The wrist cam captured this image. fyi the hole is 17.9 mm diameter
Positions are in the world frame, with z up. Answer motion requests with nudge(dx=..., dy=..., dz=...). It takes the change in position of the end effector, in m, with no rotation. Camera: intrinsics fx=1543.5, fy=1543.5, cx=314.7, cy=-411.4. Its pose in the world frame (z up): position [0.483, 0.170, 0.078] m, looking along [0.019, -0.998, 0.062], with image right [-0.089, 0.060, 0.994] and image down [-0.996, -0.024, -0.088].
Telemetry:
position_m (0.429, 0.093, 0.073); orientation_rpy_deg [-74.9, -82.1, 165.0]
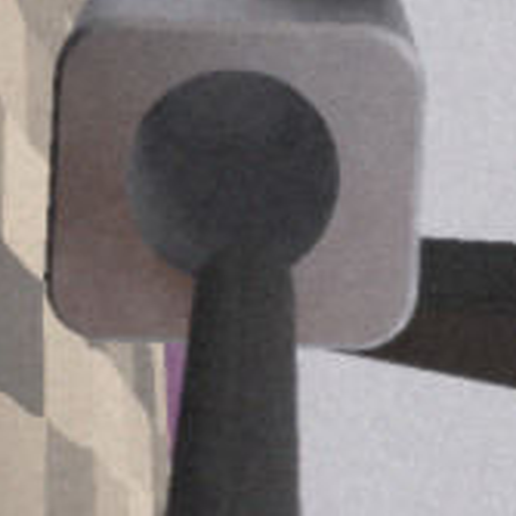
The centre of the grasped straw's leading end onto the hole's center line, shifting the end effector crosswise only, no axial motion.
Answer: nudge(dx=0.009, dy=0.000, dz=0.000)
